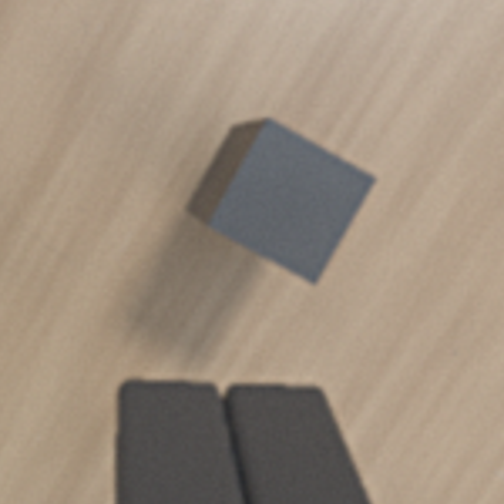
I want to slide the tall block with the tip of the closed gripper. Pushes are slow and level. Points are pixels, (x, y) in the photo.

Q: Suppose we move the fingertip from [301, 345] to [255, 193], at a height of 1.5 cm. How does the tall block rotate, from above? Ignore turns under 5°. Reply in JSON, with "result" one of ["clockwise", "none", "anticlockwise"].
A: {"result": "none"}
